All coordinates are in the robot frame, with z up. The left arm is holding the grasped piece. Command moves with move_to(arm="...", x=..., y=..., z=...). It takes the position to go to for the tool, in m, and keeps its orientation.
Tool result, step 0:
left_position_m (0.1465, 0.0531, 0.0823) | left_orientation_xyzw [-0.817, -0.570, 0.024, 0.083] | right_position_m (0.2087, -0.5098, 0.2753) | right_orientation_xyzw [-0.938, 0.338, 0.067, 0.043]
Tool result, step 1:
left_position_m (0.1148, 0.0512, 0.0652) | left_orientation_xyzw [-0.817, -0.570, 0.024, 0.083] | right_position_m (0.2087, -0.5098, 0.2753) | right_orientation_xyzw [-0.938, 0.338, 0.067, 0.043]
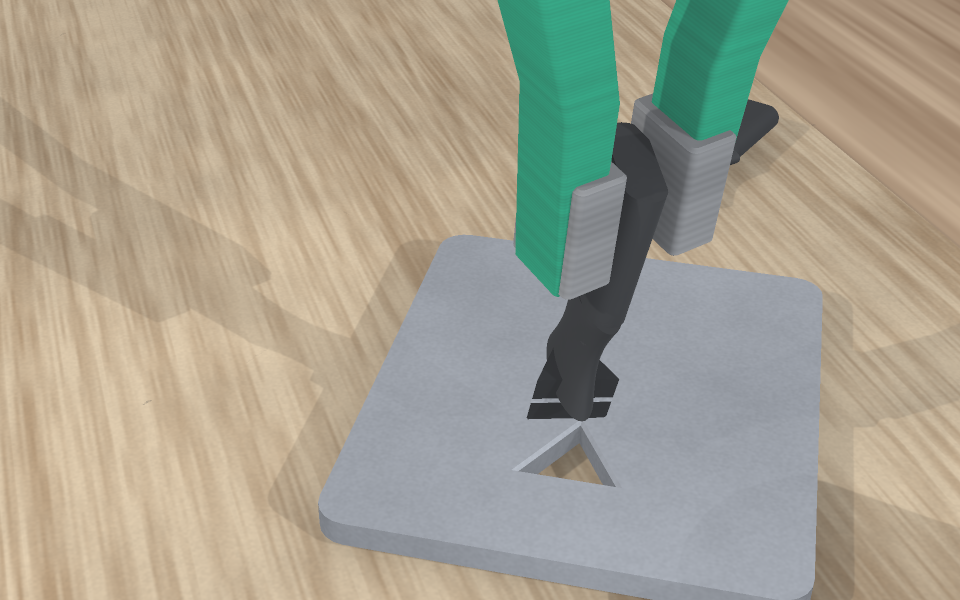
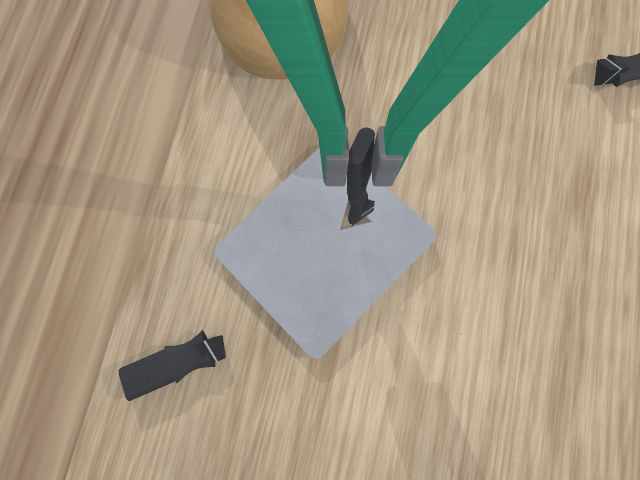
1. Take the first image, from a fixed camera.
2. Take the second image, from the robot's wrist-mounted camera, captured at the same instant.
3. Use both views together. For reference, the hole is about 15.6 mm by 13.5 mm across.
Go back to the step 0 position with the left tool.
move_to(arm="left", x=0.1465, y=0.0531, z=0.0823)
